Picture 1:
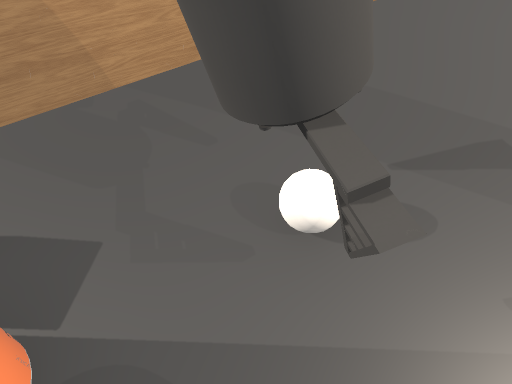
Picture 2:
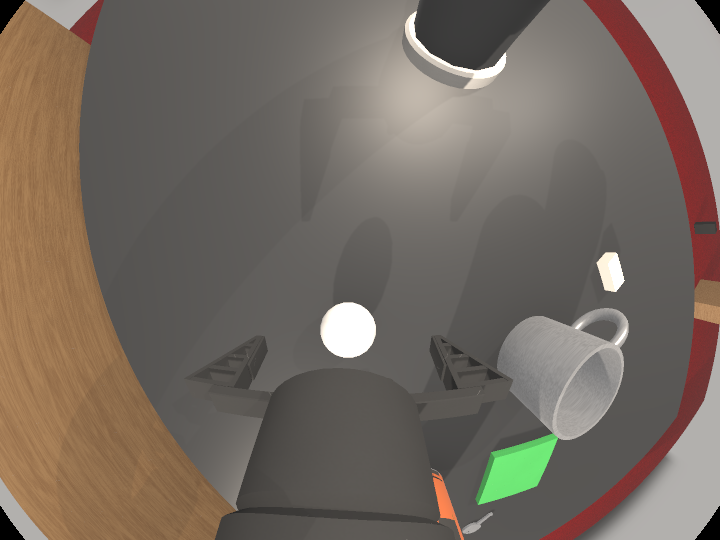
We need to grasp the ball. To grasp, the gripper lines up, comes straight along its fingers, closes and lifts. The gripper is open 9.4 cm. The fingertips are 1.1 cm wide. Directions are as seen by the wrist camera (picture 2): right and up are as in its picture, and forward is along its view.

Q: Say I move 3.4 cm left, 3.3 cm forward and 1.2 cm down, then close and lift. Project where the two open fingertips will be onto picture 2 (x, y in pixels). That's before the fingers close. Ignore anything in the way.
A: [239, 344] and [368, 348]

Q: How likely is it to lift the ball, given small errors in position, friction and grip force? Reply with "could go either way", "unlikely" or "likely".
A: unlikely

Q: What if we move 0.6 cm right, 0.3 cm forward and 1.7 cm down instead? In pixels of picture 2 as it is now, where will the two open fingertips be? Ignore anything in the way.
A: [279, 369] and [436, 368]

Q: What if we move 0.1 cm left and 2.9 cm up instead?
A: [263, 293] and [430, 291]
